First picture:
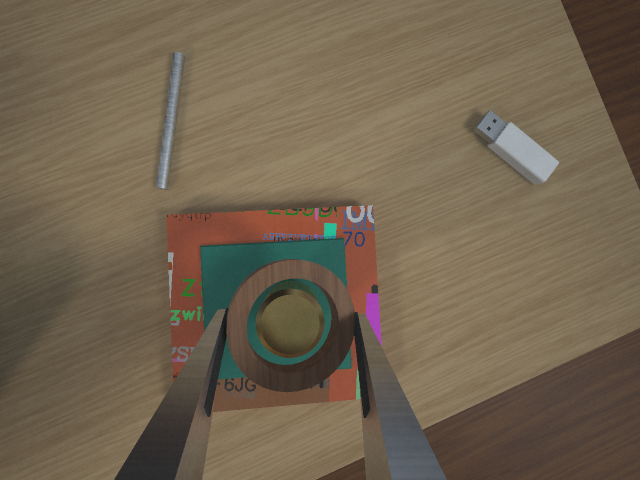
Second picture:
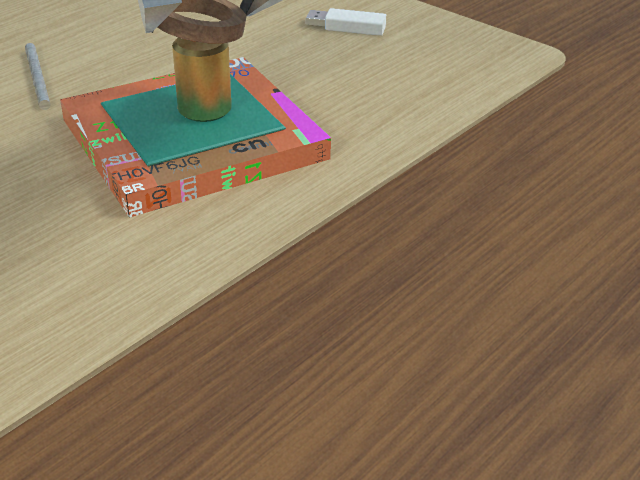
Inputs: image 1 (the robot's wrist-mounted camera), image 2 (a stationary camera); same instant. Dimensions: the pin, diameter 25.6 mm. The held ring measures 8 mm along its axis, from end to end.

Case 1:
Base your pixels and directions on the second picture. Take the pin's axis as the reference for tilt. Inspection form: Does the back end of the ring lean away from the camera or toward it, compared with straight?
The back end leans 3.6° away from the camera.
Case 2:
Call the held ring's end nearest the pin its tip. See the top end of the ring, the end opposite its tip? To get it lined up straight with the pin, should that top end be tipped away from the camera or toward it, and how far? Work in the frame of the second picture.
Toward the camera, 3.6 degrees.
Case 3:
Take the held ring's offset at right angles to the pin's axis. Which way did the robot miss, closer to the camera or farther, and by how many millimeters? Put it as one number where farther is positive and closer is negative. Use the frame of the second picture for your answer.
+2.6 mm
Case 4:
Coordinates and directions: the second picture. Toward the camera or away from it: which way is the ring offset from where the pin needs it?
Away
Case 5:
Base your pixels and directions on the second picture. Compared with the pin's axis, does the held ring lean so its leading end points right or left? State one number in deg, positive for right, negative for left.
-12.0
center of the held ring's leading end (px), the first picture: [289, 320]
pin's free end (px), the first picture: [290, 324]
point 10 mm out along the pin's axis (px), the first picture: [289, 330]
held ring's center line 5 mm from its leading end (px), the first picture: [292, 323]
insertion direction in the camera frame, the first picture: [-0.07, 0.03, 1.00]
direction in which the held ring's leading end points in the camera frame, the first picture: [-0.28, 0.02, 0.96]
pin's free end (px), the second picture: [200, 40]
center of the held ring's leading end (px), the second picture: [196, 24]
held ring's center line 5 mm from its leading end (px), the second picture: [198, 14]
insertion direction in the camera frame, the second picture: [-0.01, 0.80, 0.61]
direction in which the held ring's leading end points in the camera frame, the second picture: [-0.21, 0.83, 0.52]
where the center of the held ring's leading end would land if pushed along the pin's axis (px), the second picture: [197, 37]
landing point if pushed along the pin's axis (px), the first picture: [290, 316]
